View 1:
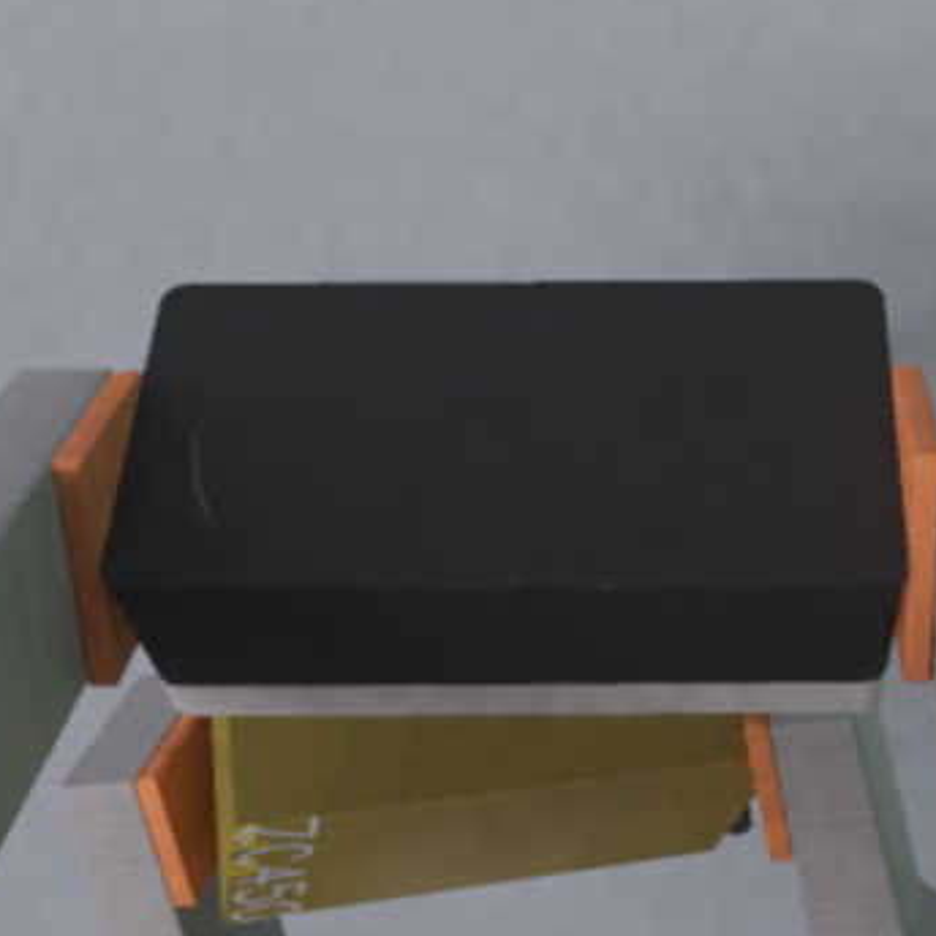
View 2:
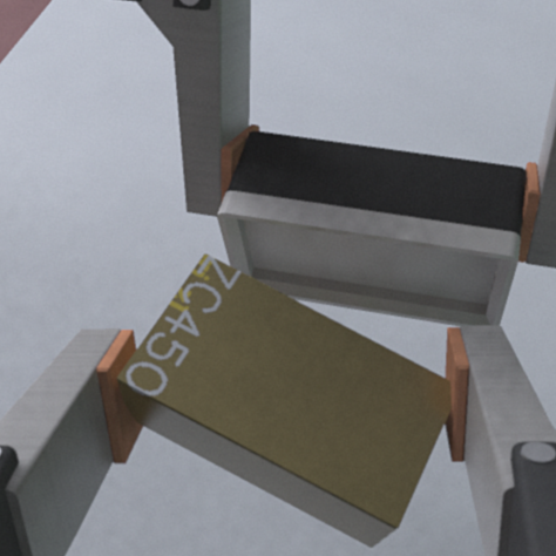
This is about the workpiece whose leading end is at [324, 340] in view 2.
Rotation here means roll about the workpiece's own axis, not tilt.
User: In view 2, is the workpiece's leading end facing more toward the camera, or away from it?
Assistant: Away
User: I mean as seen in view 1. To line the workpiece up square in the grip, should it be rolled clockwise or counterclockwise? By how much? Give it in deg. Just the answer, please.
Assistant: Clockwise, 12°
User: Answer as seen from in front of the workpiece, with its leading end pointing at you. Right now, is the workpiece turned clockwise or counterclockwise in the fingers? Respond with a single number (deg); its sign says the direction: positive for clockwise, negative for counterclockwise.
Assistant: -12
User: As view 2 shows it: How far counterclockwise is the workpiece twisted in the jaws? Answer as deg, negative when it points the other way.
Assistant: -12
